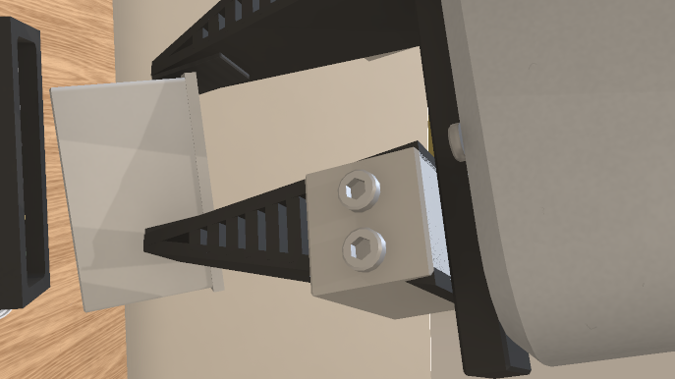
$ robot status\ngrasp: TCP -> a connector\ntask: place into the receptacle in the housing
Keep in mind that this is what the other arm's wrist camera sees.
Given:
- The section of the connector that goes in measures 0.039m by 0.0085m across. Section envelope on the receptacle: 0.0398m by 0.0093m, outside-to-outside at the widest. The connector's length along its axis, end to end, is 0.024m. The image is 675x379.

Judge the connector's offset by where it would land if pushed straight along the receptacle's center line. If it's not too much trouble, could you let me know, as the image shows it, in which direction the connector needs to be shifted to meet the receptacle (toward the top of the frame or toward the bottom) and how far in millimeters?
Toward the top of the frame, 6.6 mm
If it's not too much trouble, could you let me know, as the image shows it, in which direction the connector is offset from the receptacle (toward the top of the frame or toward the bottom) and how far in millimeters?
Toward the bottom of the frame, 6.6 mm
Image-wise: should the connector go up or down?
Up
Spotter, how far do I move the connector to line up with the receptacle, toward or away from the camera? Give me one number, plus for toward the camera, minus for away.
+7.1 mm
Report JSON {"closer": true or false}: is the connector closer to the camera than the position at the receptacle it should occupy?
{"closer": false}
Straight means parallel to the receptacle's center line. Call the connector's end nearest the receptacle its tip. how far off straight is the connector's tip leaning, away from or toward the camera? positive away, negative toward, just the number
-11.0°
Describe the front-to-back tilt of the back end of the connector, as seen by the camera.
Leaning away from the camera
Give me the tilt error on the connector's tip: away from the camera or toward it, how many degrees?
Toward the camera, 11.0°
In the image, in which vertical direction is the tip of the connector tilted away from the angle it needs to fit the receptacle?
Down
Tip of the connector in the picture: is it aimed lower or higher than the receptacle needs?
lower
